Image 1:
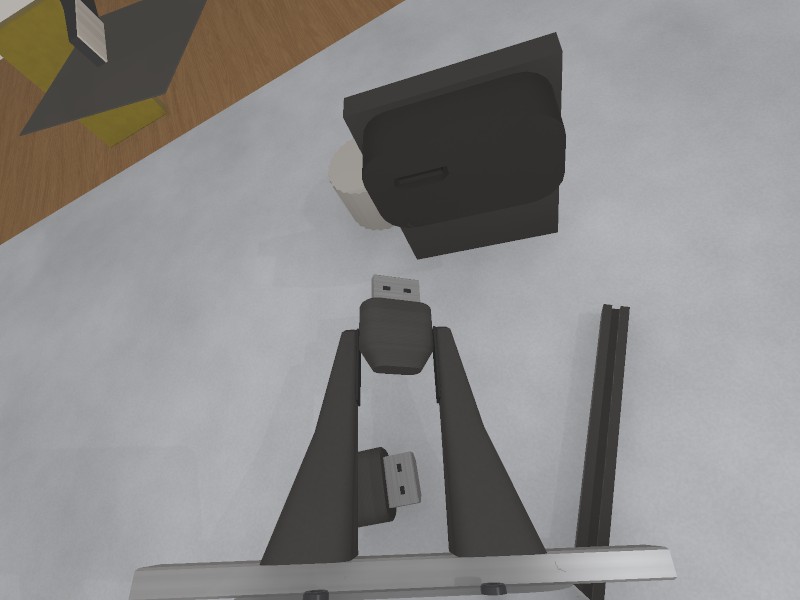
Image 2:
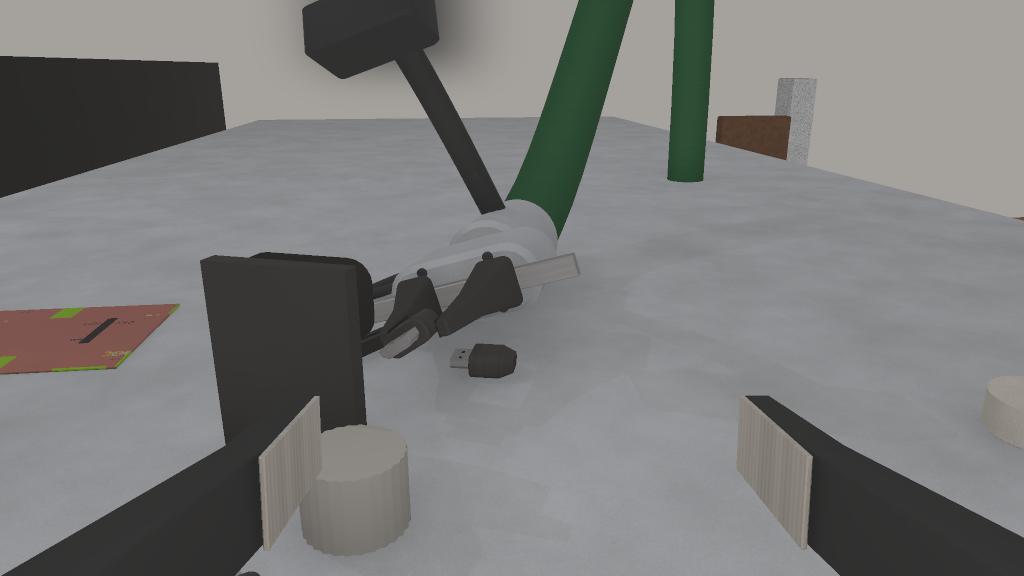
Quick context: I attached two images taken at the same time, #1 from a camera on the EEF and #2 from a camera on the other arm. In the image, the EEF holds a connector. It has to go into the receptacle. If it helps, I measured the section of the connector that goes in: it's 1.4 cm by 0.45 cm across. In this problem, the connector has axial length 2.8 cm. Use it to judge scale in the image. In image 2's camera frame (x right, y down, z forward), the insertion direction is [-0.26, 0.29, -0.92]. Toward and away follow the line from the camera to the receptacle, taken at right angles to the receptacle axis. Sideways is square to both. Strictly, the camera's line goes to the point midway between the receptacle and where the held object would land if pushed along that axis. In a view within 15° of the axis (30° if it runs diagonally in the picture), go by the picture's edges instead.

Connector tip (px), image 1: (394, 280)
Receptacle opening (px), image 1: (420, 179)
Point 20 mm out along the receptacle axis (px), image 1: (425, 245)
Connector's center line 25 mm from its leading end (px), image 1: (397, 359)
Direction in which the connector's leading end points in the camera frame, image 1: [-0.04, -0.88, 0.47]
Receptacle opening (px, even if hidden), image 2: (335, 287)
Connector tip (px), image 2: (395, 348)
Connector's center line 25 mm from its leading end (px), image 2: (420, 325)
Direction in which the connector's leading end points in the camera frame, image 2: [-0.26, 0.29, -0.92]
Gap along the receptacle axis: 12 mm
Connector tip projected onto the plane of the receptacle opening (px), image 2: (381, 360)
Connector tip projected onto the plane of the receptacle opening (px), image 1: (393, 247)
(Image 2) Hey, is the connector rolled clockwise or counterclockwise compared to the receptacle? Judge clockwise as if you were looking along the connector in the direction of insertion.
Clockwise
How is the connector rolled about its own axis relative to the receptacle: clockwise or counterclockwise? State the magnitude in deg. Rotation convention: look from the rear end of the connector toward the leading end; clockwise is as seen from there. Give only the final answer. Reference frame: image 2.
Clockwise, 35 degrees
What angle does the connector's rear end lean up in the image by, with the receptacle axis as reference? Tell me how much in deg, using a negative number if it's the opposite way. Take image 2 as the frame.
0
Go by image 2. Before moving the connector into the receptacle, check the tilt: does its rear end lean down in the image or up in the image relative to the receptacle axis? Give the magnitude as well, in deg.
0 degrees
